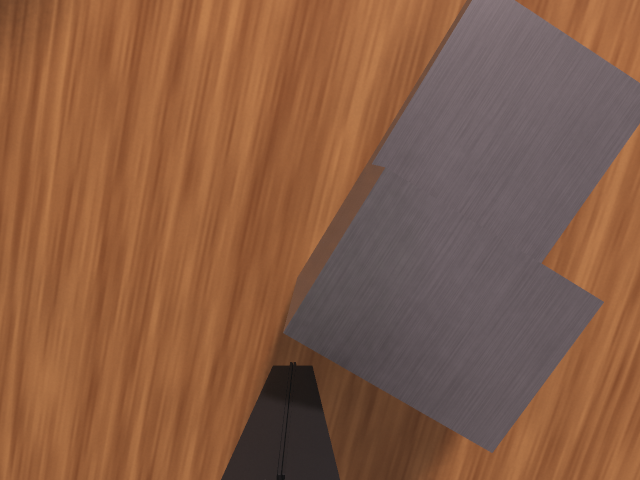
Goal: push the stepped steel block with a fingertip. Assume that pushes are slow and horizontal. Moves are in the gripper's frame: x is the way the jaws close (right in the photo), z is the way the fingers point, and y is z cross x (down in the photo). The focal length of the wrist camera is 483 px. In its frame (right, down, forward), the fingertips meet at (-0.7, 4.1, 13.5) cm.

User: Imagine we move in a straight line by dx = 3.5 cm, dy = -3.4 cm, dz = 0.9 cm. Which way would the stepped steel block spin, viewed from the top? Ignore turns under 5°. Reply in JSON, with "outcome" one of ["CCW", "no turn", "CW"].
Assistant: {"outcome": "no turn"}
